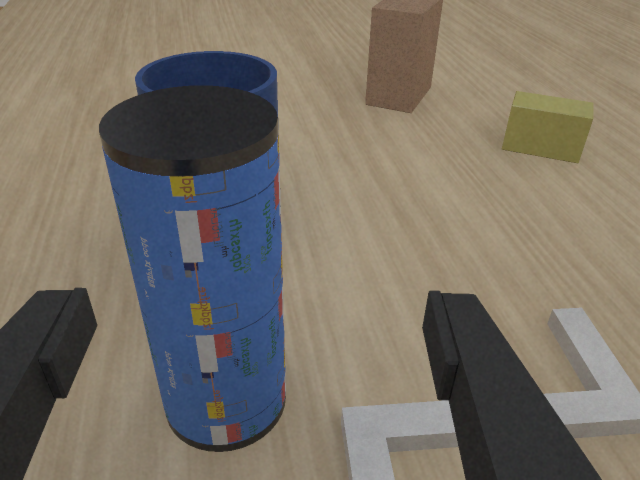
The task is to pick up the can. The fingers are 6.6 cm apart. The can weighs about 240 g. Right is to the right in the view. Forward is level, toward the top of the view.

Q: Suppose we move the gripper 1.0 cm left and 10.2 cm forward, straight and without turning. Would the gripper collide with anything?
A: Yes

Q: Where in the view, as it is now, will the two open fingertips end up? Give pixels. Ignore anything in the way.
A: [158, 100] and [350, 103]

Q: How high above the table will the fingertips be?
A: 12.9 cm
